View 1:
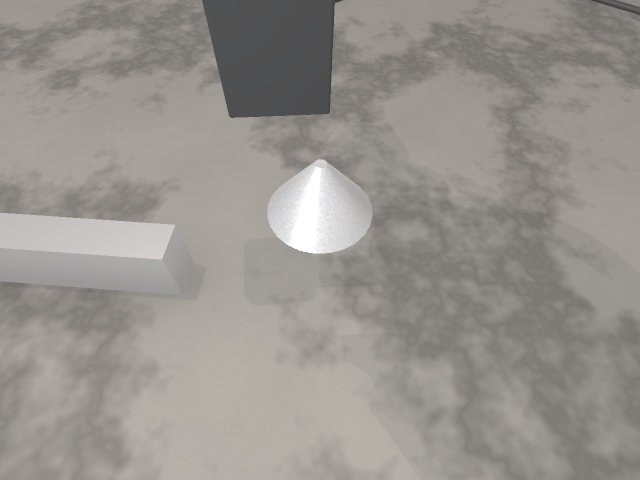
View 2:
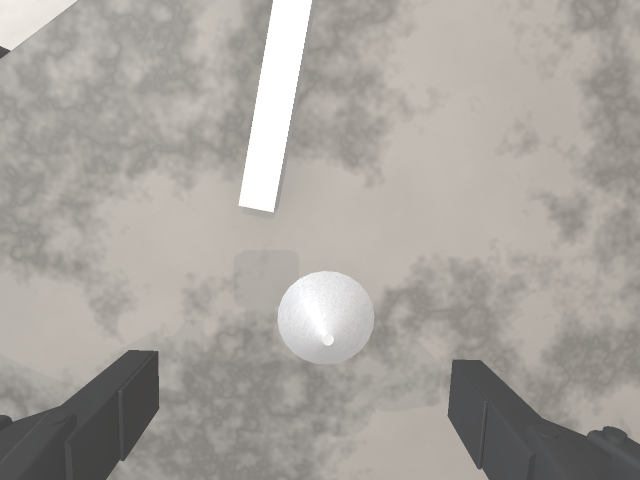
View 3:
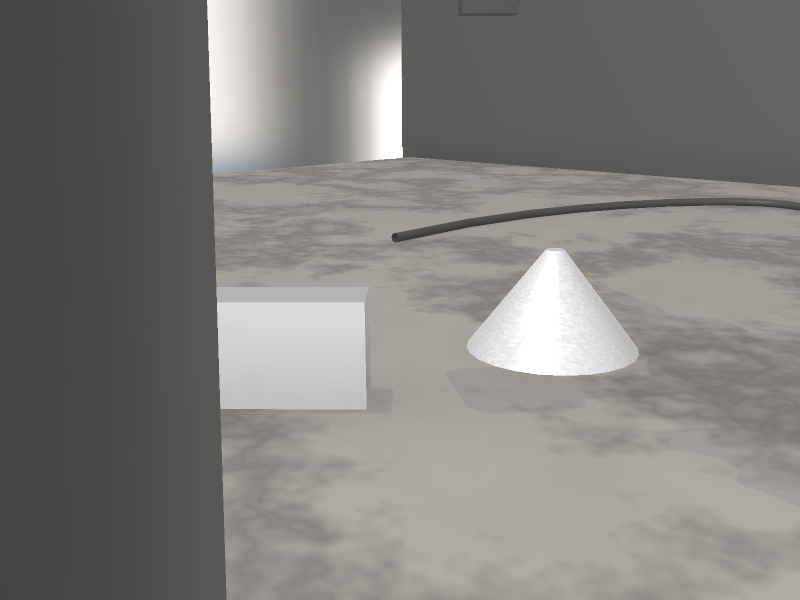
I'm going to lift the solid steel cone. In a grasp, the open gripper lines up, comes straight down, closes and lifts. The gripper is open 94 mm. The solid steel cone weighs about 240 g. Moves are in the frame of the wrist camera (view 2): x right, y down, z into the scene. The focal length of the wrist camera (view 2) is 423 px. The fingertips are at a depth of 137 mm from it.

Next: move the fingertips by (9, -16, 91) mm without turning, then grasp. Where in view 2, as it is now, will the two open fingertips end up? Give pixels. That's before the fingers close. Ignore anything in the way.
(240, 293) and (415, 299)

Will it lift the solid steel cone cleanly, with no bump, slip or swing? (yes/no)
no

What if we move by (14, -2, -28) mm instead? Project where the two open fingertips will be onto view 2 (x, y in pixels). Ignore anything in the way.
(172, 407) and (537, 416)

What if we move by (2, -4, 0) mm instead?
(166, 368) and (456, 376)

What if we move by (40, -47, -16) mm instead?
(279, 234) and (606, 245)

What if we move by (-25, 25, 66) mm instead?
(159, 386) and (356, 391)

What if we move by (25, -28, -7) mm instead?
(233, 295) and (539, 305)

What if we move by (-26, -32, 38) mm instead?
(130, 272) and (358, 279)

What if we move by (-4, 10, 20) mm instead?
(167, 389) and (422, 396)
